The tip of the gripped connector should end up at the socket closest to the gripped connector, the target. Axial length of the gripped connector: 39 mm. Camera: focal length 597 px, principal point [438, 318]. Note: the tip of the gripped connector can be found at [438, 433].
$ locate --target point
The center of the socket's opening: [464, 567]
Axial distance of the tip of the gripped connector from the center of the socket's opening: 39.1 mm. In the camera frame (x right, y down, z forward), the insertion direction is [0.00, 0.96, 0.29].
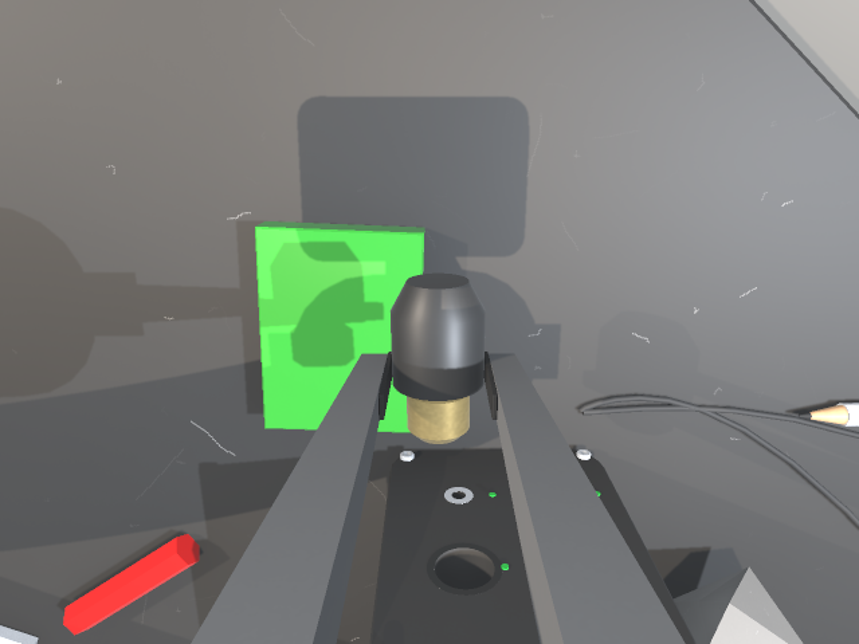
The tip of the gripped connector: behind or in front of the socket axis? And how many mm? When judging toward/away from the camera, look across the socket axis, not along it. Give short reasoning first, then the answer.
Tip at [438, 433], socket at [464, 567]
Gap along the axis ≈ 39.1 mm
Pushed straight in, it lands at [438, 565]
Its miss has a component of 1.8 px away from the viewer
Scale that way ≈ 2.6 px/mm
Offset = 1.8 / 2.6 = 0.7 mm
So: 0.7 mm behind
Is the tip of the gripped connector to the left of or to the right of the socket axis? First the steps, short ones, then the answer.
Tip at [438, 433], socket at [464, 567]
Gap along the axis ≈ 39.1 mm
Pushed straight in, it lands at [438, 565]
Its miss has a component of 25.8 px to the left
Scale that way ≈ 3.78 px/mm
Offset = 25.8 / 3.78 = 6.8 mm
So: Left
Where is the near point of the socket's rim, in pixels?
[464, 589]
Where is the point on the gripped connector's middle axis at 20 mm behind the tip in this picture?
[438, 357]
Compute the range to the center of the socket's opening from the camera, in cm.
17.1 cm
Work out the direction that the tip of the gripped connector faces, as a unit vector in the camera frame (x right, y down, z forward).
[0.01, 0.95, 0.31]
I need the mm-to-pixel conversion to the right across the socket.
3.8
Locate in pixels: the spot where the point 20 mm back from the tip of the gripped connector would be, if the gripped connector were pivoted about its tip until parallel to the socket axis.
[438, 356]
